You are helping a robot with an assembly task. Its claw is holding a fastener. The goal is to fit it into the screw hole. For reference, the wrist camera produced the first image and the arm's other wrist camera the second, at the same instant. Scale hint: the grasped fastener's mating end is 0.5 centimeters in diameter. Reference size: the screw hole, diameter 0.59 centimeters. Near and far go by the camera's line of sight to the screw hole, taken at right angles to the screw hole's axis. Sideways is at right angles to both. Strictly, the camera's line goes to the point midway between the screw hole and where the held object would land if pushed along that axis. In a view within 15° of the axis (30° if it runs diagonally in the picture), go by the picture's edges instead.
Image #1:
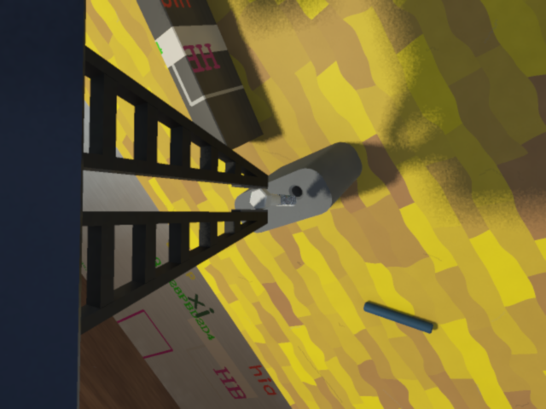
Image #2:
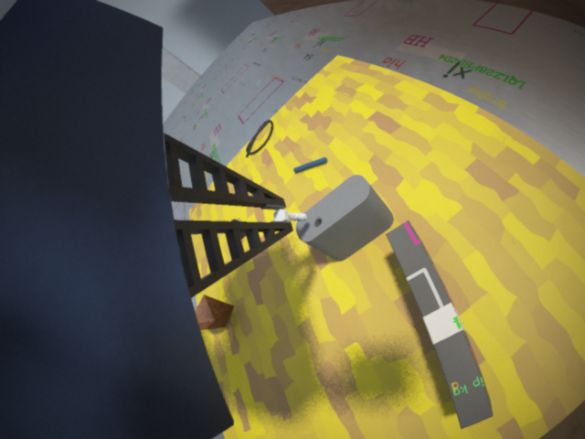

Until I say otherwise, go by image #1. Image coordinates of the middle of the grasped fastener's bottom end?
(292, 200)
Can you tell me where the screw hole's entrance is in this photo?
(296, 192)
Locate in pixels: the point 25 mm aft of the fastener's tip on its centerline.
(260, 199)
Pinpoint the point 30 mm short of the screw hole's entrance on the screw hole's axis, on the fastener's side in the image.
(264, 219)
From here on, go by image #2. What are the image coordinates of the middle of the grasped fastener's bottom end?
(303, 217)
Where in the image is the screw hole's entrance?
(317, 222)
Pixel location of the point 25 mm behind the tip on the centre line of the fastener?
(280, 216)
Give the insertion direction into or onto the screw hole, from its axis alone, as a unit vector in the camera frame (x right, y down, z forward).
[0.63, 0.41, 0.66]
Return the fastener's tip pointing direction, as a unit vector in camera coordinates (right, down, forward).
[0.55, 0.02, 0.83]
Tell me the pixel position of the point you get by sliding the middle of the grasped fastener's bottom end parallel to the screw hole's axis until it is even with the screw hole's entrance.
(312, 223)
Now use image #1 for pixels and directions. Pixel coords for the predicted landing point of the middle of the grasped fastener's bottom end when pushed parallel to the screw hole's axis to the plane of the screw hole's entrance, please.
(302, 192)
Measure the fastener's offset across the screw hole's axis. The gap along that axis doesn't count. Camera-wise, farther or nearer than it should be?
Nearer
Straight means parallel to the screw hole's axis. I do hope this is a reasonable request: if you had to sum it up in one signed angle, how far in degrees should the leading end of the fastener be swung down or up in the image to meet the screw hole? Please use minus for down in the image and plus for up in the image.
+21°
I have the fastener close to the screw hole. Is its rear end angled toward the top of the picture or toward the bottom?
Top
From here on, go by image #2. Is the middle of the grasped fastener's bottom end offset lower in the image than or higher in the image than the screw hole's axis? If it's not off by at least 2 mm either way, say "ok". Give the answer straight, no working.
lower
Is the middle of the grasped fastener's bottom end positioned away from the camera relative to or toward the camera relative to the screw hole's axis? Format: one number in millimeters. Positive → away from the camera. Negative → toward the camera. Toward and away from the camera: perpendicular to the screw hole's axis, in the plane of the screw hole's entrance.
2
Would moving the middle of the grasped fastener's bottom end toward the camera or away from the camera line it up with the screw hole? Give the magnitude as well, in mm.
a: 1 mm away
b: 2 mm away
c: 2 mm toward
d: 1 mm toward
c
